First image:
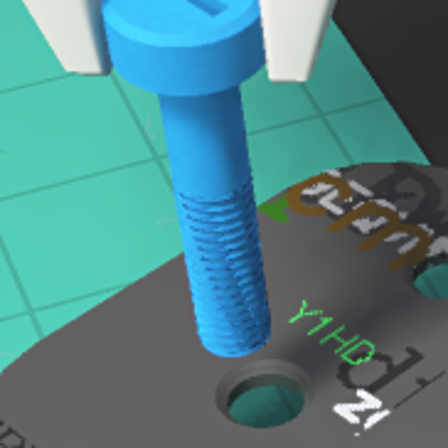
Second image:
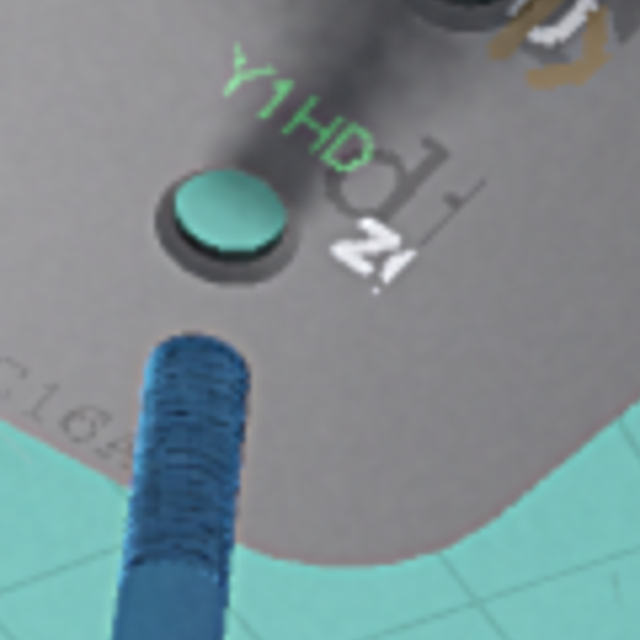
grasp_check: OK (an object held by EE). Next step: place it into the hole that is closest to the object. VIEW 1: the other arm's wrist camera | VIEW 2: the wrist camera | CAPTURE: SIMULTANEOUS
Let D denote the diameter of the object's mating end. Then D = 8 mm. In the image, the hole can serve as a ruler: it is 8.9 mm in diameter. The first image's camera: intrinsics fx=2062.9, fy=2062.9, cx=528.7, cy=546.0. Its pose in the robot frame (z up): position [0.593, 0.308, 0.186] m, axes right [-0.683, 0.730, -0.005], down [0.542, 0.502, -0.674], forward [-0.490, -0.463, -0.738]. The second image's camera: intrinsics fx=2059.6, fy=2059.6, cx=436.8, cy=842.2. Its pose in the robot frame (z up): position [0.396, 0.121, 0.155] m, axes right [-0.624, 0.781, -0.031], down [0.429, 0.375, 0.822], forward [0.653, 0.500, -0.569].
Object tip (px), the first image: (235, 333)
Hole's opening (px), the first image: (265, 393)
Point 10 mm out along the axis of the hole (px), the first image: (256, 326)
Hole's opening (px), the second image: (228, 228)
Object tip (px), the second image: (198, 369)
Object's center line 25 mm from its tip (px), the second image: (168, 631)
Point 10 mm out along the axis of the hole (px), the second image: (216, 316)
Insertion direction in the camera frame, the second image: [0.03, -0.82, 0.57]
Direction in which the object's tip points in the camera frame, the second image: [0.02, -0.85, 0.53]
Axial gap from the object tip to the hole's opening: 12.0 mm
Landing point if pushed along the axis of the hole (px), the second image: (213, 264)
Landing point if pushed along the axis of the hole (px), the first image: (247, 413)
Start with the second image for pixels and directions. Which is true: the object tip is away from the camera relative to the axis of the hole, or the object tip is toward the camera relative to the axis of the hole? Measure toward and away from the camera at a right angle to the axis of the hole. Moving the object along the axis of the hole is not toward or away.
Away
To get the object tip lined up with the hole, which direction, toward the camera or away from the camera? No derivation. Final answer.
Toward
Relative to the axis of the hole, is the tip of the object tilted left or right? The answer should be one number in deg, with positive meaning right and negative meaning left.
-1.0
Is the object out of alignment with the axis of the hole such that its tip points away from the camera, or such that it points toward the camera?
Toward
